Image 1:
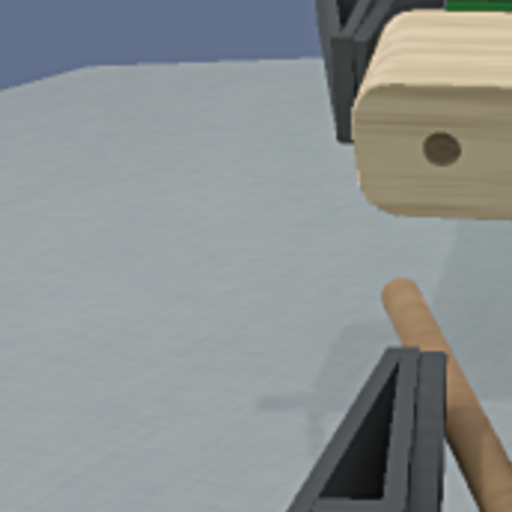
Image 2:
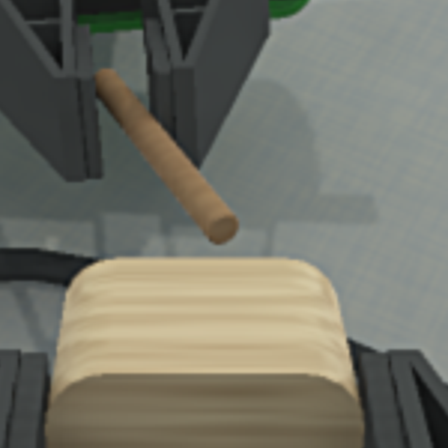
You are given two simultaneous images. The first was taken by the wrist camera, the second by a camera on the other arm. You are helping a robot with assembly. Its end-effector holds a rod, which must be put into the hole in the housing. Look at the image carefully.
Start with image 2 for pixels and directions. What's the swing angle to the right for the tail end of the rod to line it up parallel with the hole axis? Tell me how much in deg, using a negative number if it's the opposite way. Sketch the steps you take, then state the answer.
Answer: Tip at [223, 230]
30 mm back along its center line: [130, 114]
If it were straight, that would be at [217, 133]
The difference has a component of 84.0 px to the left
At about 7.51 px/mm, that's 84.0 / 7.51 = 11.2 mm
Its tail end leans asin(11.2 / 30) = 22° that way, so its tip points to the right
Answer: 22
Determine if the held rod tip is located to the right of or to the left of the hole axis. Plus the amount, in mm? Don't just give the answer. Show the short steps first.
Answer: Tip at [223, 230], hole at [223, 337]
Gap along the axis ≈ 26.9 mm
Pushed straight in, it lands at [232, 352]
Its miss has a component of 8.4 px to the right
Scale that way ≈ 10.49 px/mm
Offset = 8.4 / 10.49 = 0.8 mm
Answer: right, 0.8 mm
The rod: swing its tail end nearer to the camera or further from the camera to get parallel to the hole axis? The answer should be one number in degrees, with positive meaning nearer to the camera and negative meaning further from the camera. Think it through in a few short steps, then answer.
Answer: Tip at [223, 230]
30 mm back along its center line: [130, 114]
If it were straight, that would be at [217, 133]
The difference has a component of 32.4 px nearer to the camera
At about 7.24 px/mm, that's 32.4 / 7.24 = 4.5 mm
Its tail end leans asin(4.5 / 30) = 9° that way, so its tip points further from the camera
Answer: -9
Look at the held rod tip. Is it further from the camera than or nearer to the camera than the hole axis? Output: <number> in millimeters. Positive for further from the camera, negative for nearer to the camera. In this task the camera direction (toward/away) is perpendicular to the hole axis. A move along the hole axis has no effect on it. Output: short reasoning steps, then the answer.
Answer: Image 2: tip at [223, 230], hole at [223, 337]
Image 1: tip at [399, 294], hole at [441, 149]
Let g be the gap along the axis, d the offset away from image 2's camera, and s the offset to the right in image 2
s ≈ 0.8 mm
In image 2 it looks 12.2 mm out along the axis: 0.51 g - 0.86 d + 0.01 s = 12.2
In image 1 it looks 15.2 mm out along the axis: 0.51 g + 0.85 d + 0.16 s = 15.2
Solving: g = 26.7 mm, d = 1.7 mm
Answer: 1.7
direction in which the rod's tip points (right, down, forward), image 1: [-0.27, -0.54, 0.80]
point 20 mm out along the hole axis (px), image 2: [217, 244]
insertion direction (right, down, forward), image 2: [0.00, 0.56, -0.83]
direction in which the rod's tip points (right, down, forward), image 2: [0.38, 0.62, -0.69]
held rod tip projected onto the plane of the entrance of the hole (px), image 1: [434, 161]
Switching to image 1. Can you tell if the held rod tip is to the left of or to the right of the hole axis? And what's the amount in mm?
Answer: left, 0.5 mm
